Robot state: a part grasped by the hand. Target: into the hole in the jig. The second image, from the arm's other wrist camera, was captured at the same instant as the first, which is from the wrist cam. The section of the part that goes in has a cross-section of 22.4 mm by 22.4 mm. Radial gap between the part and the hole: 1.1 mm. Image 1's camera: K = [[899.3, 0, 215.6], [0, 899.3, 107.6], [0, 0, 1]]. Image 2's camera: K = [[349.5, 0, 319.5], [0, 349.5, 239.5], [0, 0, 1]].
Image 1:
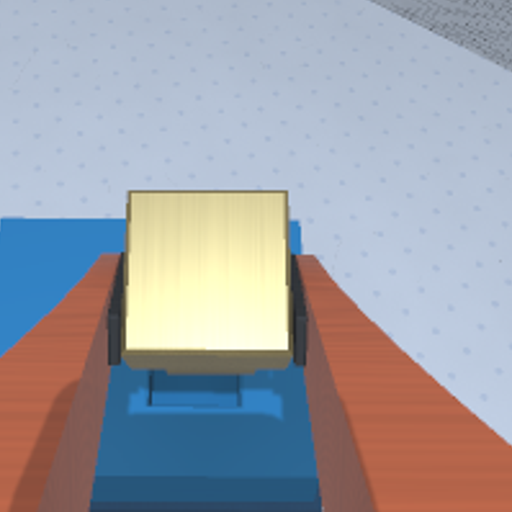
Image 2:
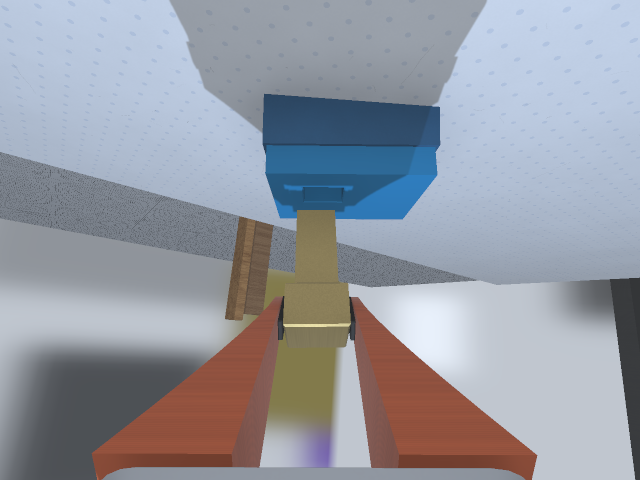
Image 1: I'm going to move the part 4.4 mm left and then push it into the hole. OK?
No. Tilt the part's back end 21° away from the camera, pivoting on its tip. Then make that move, and slide it straight in.
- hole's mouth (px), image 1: (194, 362)
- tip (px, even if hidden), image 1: (211, 330)
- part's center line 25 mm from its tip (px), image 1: (210, 314)
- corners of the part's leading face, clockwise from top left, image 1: (174, 292), (248, 292), (249, 370), (172, 370)
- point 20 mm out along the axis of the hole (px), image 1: (194, 324)
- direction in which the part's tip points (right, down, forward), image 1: [0.01, 0.38, 0.92]
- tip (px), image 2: (316, 220)
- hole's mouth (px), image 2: (323, 195)
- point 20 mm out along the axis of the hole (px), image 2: (323, 225)
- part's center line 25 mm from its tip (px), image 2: (316, 254)
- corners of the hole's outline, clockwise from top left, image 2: (303, 187), (344, 187), (341, 202), (304, 202)
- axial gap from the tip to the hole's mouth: 16.5 mm
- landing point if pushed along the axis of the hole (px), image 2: (316, 195)
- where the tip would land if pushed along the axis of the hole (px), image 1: (210, 361)
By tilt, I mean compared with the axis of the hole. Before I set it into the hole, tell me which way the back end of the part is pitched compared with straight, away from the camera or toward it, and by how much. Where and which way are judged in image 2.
Toward the camera by 21°
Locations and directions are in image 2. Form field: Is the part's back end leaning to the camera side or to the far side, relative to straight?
The back end leans 21° to the camera side.
